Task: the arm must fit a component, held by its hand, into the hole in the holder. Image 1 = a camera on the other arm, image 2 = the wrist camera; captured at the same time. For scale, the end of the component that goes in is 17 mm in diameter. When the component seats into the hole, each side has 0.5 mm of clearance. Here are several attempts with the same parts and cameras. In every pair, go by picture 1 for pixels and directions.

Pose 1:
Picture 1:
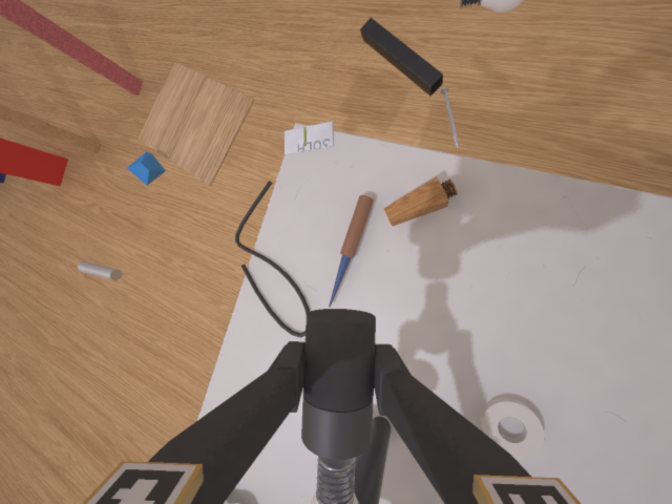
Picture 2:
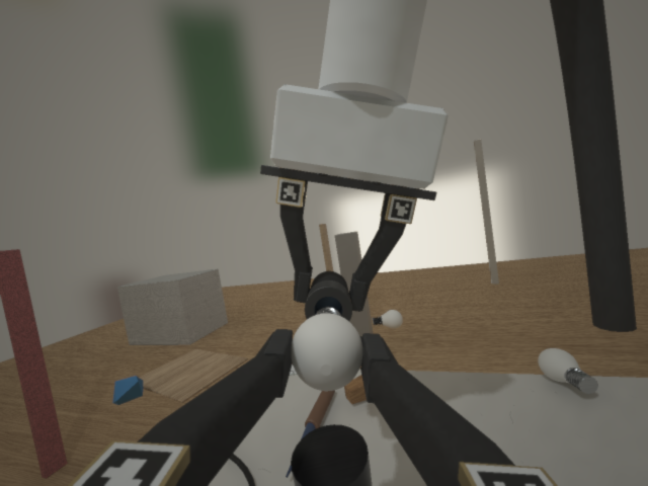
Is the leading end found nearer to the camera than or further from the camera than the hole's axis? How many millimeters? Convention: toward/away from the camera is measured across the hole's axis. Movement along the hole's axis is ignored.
2.6 mm further
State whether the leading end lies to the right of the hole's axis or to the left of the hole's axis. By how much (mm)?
0.3 mm right
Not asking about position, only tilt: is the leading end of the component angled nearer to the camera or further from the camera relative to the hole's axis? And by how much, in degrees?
0°
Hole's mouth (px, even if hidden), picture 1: (336, 435)
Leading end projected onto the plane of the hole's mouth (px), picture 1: (337, 431)
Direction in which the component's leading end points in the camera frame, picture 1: [0.04, -1.00, 0.04]

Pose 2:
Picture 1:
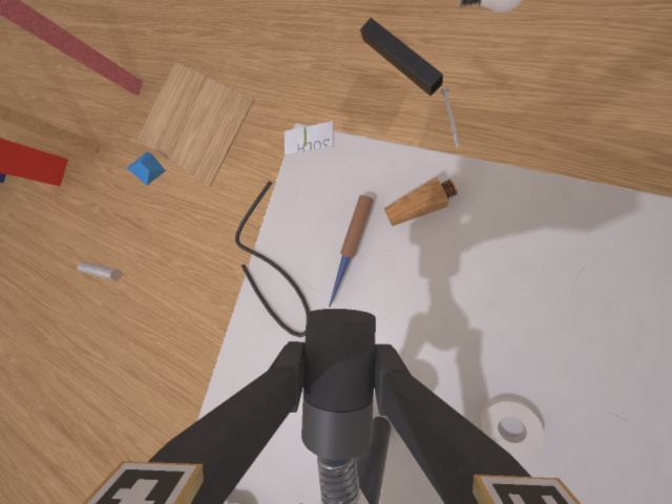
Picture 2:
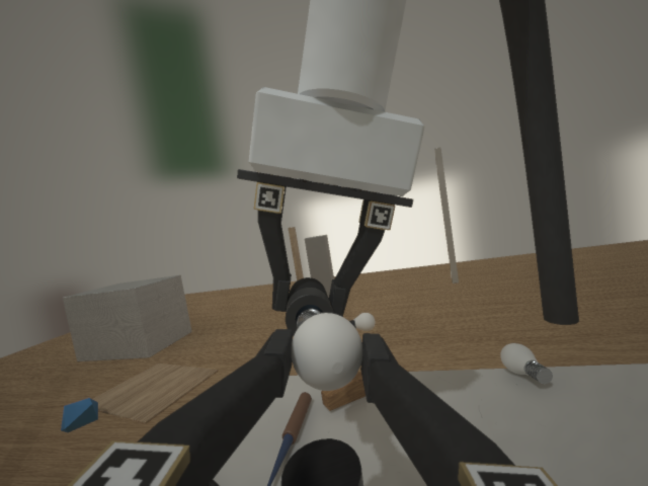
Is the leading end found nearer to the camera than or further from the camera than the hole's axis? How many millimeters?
0.4 mm nearer
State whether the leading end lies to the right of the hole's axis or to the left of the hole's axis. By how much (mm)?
0.2 mm left
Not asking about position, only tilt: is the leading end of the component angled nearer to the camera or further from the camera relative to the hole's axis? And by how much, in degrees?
2° further
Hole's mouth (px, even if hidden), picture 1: (336, 435)
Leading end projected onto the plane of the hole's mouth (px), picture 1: (336, 436)
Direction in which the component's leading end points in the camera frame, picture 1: [-0.13, -0.99, 0.08]

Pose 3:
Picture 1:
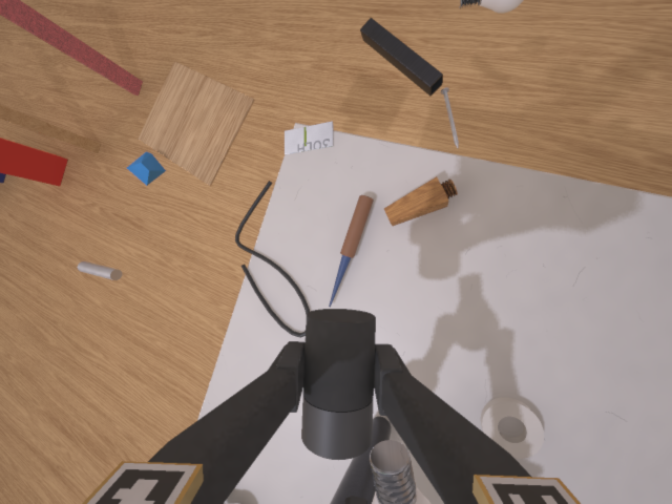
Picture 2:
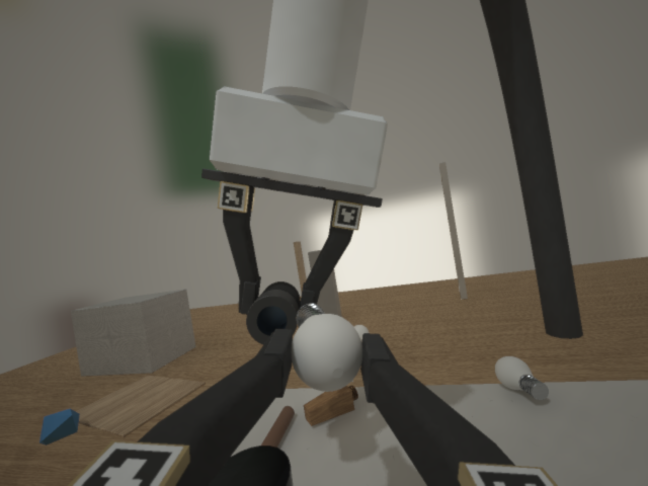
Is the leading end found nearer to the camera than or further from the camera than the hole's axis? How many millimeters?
4.6 mm nearer
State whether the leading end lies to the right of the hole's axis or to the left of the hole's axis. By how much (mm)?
22.2 mm right
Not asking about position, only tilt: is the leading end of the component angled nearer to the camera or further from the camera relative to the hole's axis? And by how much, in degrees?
8° nearer
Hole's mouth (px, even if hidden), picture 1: (336, 435)
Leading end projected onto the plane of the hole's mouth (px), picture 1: (389, 448)
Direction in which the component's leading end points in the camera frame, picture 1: [-0.19, -0.98, -0.08]

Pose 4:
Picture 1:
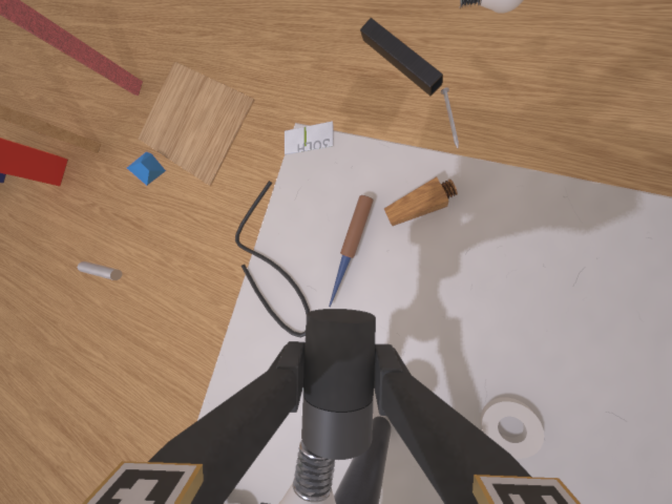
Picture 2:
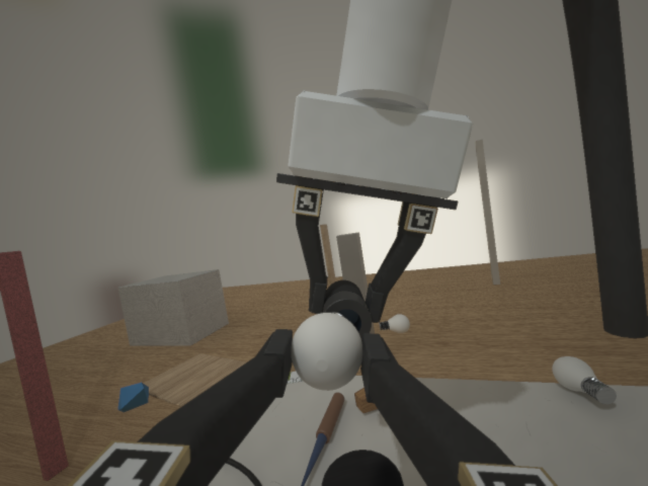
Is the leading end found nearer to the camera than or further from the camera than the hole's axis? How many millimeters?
1.0 mm further
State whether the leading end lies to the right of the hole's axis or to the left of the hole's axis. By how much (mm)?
7.8 mm left
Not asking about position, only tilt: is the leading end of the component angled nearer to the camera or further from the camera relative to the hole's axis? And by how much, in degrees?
4° further
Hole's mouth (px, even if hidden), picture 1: (336, 435)
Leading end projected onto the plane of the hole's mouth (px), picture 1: (318, 433)
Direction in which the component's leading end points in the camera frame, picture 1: [0.15, -0.98, 0.11]

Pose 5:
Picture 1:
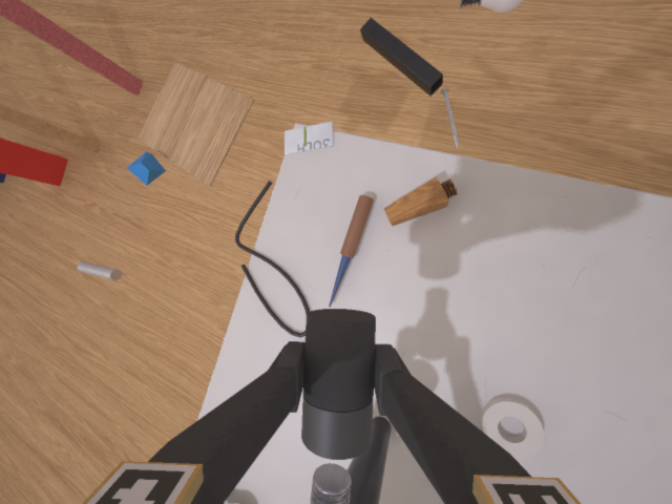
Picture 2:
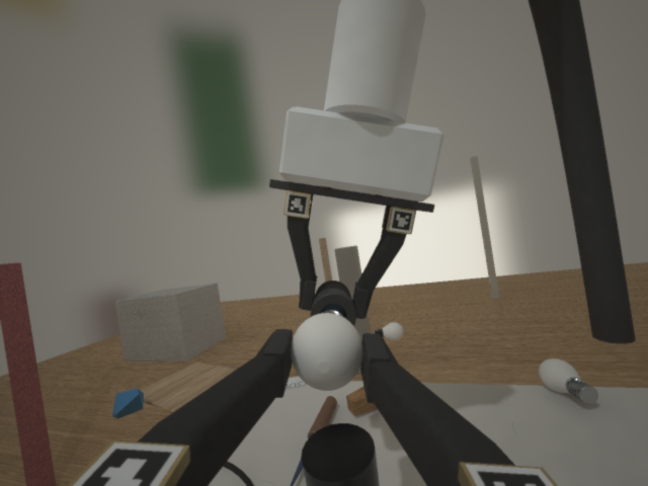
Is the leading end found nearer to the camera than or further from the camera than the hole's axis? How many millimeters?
1.1 mm nearer
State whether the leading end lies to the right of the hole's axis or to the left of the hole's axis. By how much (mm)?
1.3 mm left
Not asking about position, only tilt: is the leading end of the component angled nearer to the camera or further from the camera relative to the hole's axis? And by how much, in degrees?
0°
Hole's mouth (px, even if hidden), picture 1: (336, 435)
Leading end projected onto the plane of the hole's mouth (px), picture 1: (333, 436)
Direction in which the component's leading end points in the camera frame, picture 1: [0.09, -1.00, 0.02]

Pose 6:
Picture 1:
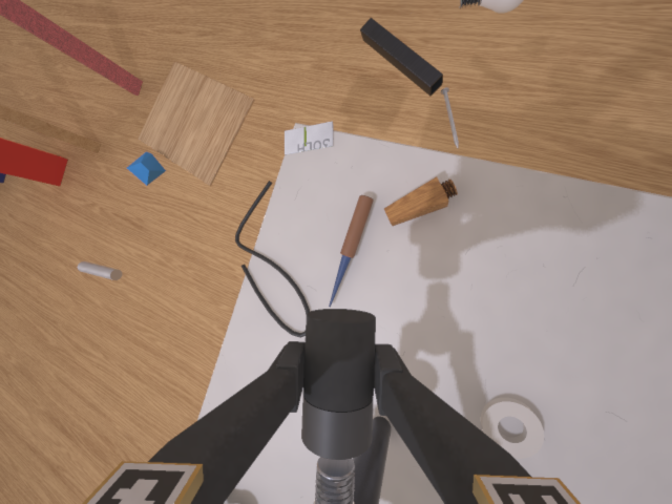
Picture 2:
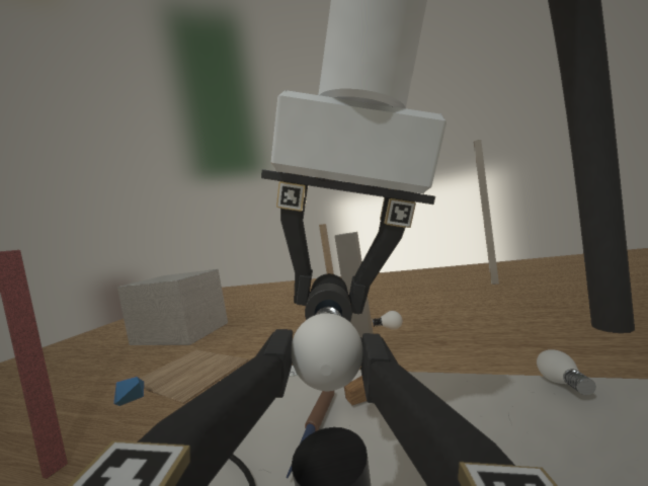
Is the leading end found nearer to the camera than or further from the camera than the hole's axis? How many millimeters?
0.0 mm
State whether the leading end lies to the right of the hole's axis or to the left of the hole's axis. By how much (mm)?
0.0 mm
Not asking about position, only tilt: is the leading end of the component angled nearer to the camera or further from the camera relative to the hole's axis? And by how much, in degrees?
0°
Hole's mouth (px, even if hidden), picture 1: (336, 435)
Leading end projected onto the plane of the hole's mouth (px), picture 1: (336, 435)
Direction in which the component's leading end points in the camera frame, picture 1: [0.04, -1.00, 0.03]
